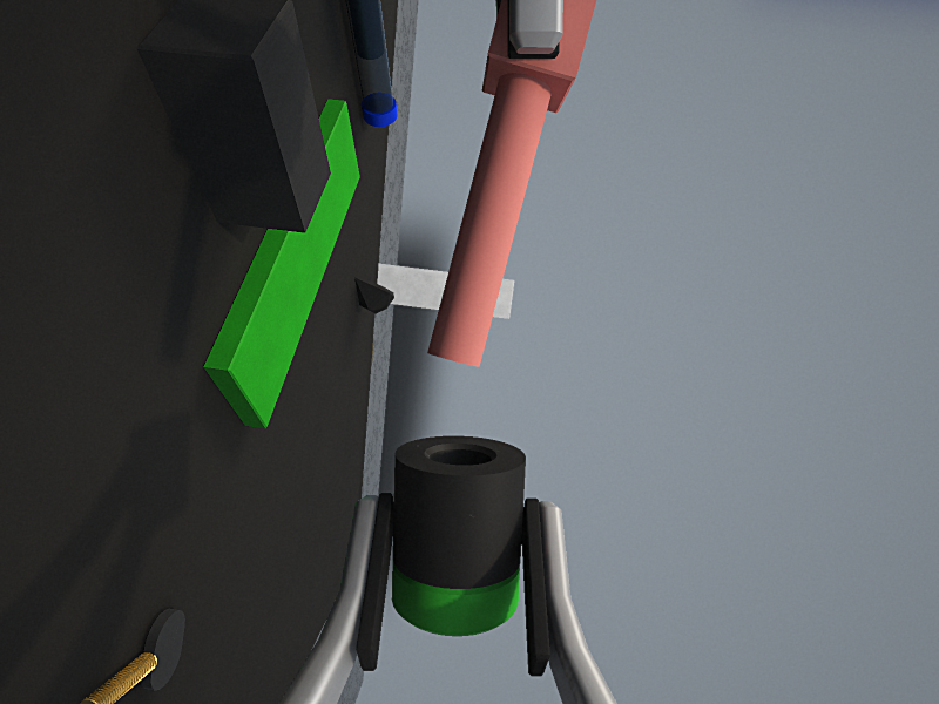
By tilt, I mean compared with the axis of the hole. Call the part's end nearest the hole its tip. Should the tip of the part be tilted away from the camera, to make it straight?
Yes

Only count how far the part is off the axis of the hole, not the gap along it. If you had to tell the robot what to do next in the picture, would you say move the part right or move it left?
I'd say move it right.

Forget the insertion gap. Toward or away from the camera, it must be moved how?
Toward the camera

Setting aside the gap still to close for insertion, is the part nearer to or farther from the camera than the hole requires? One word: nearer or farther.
farther

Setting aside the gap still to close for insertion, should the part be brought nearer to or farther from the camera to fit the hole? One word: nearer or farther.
nearer

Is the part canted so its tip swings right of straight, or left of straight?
Left

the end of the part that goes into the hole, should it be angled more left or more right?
right
